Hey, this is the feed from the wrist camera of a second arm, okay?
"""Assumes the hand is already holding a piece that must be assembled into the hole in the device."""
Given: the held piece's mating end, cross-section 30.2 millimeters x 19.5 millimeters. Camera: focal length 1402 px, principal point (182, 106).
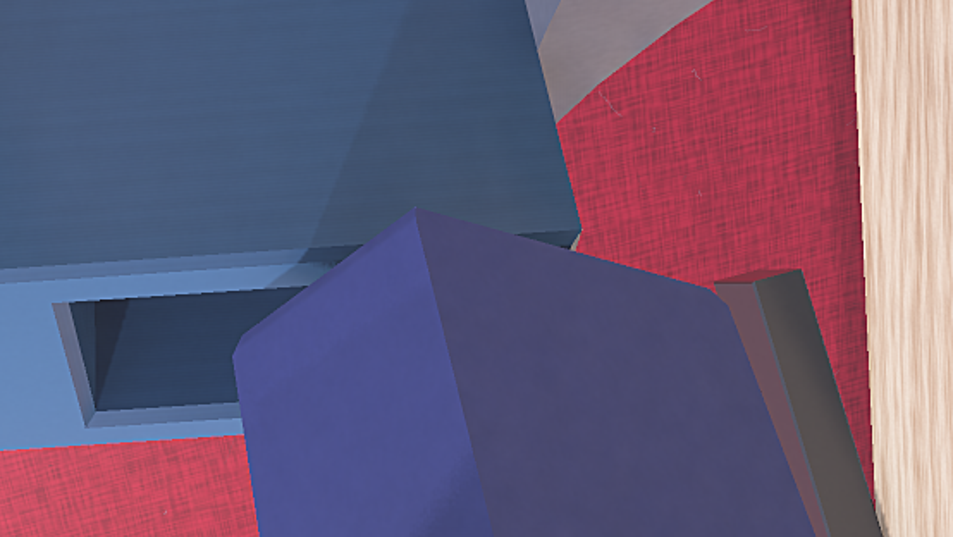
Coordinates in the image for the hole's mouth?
(280, 356)
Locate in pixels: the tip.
(478, 311)
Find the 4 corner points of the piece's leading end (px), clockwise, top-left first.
(242, 335), (415, 206), (709, 288), (527, 391)
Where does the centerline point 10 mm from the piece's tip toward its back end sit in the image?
(513, 444)
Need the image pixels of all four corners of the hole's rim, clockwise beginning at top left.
(66, 308), (495, 279), (464, 398), (96, 422)
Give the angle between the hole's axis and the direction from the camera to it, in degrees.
64 degrees
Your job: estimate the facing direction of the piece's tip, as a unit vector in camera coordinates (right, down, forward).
[-0.12, -0.81, 0.57]
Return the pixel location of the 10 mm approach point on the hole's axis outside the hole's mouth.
(292, 480)
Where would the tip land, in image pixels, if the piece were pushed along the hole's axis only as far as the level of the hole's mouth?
(473, 284)
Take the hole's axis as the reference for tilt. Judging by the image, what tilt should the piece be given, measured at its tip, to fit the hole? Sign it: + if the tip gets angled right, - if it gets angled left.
4°
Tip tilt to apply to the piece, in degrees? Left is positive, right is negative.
-4°
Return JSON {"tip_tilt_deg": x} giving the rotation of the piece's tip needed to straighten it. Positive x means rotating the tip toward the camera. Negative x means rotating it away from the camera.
{"tip_tilt_deg": -2}
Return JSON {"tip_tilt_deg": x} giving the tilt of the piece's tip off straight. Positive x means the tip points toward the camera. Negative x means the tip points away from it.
{"tip_tilt_deg": 2}
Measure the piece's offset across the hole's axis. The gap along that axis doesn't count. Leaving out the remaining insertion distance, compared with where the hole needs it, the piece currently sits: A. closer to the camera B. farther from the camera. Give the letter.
A
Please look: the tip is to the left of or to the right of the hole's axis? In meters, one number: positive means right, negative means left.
0.0150
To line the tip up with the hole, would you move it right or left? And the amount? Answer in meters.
Left, 0.0150 m
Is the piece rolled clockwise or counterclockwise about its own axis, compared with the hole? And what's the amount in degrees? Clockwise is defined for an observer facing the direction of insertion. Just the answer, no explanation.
Clockwise, 37 degrees
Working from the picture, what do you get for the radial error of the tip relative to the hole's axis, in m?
0.0170 m
